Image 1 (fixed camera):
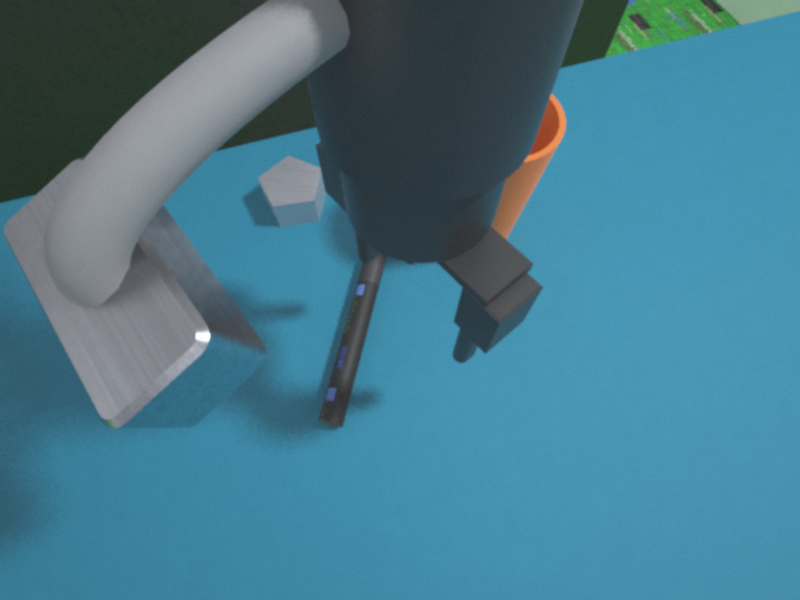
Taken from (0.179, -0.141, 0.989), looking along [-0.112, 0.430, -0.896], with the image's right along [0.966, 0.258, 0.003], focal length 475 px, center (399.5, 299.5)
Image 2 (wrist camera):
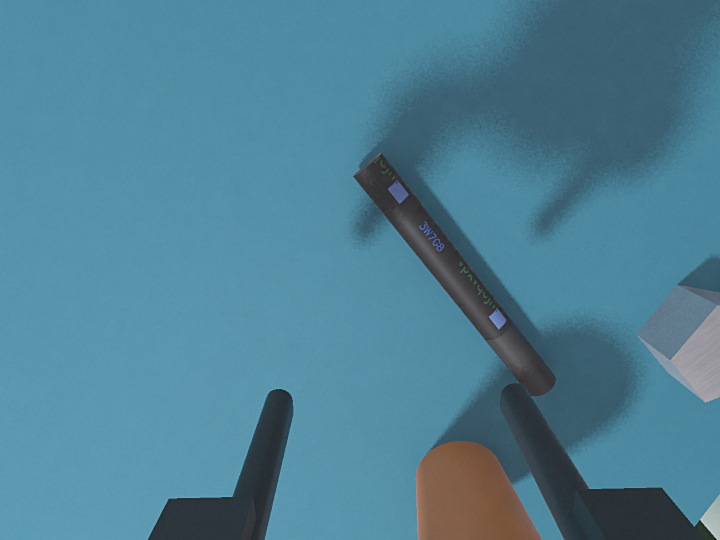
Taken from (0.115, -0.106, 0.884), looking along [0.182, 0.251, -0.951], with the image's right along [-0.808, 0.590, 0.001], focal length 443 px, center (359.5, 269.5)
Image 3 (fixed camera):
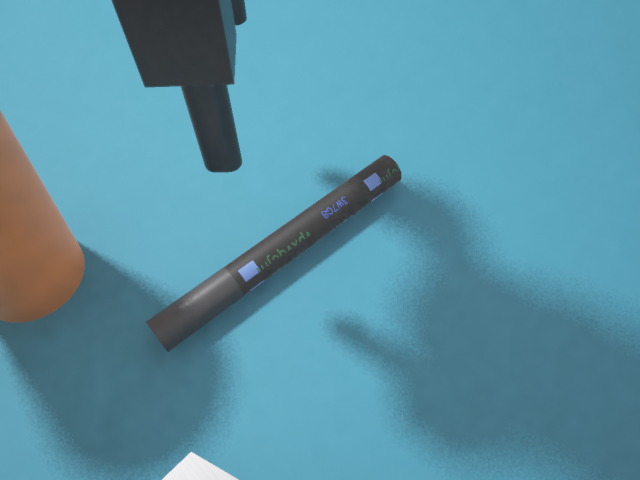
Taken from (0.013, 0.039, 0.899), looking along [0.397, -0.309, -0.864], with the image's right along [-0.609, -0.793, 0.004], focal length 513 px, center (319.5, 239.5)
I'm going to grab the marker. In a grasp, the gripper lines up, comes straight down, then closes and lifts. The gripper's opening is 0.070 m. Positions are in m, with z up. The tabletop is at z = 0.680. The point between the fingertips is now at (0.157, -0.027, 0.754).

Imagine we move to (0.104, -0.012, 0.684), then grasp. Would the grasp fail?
No

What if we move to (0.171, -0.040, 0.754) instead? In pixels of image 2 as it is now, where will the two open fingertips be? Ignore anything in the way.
(236, 397) and (442, 392)

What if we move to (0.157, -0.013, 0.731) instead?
(323, 392) and (499, 388)
